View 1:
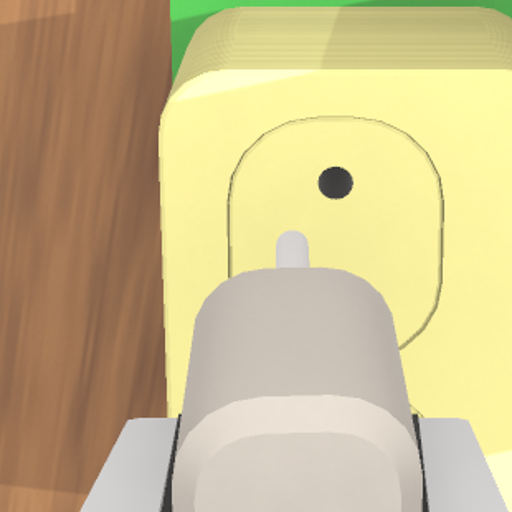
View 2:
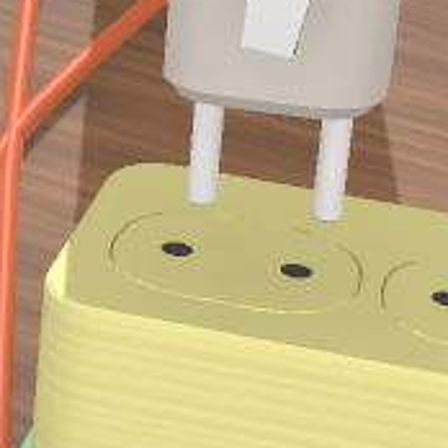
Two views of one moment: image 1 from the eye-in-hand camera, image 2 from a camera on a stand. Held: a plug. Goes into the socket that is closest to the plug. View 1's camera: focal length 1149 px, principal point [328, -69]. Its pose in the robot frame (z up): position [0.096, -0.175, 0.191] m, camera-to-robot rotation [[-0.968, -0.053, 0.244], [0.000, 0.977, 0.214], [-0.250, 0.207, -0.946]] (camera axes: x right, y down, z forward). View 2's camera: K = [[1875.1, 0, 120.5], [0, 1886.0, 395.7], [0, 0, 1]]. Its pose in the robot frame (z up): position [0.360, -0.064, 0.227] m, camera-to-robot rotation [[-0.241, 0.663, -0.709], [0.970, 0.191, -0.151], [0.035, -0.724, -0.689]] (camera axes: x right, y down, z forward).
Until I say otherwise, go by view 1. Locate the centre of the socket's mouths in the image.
[335, 243]
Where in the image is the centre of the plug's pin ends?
[292, 308]
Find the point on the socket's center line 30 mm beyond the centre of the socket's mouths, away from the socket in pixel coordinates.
[336, 361]
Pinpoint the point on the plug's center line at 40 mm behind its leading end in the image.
[297, 500]
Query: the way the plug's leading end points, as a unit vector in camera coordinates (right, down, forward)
[-0.04, -0.17, 0.98]
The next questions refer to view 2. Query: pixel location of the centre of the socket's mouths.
[236, 260]
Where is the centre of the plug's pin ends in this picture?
[263, 209]
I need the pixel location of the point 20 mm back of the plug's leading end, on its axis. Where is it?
[276, 80]
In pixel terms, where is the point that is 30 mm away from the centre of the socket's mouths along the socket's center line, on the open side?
[261, 76]
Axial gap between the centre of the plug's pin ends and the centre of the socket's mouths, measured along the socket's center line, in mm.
12 mm
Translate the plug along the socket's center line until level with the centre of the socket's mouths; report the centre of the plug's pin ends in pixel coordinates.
[253, 280]
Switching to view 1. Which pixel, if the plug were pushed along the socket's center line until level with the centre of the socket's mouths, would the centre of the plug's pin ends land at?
[295, 266]
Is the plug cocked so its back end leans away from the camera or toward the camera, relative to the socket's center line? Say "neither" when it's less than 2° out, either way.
Toward
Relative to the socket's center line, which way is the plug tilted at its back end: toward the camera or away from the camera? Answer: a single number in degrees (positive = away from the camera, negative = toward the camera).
-3
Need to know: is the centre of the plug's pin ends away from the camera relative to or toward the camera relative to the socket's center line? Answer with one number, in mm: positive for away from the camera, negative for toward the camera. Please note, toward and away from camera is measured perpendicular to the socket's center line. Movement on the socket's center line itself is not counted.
4
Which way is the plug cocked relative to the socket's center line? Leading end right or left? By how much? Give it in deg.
Left, 2°
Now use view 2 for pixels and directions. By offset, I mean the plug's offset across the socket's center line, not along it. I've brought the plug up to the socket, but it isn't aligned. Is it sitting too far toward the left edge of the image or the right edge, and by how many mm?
The right edge, 3 mm
